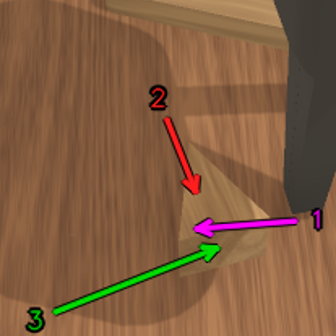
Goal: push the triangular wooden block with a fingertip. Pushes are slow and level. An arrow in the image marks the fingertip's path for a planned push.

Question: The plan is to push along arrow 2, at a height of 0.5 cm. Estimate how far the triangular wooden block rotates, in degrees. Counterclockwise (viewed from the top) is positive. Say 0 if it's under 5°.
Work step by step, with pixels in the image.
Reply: The push goes from (167, 119) to (195, 191).
In the image, it goes mostly down.
The center of mass is at (211, 218). Projected to the push's height, it's at (211, 228).
The push's line passes through the center of mass.
Pushing down, through the center of mass, slides it with almost no turn.
Answer: 0
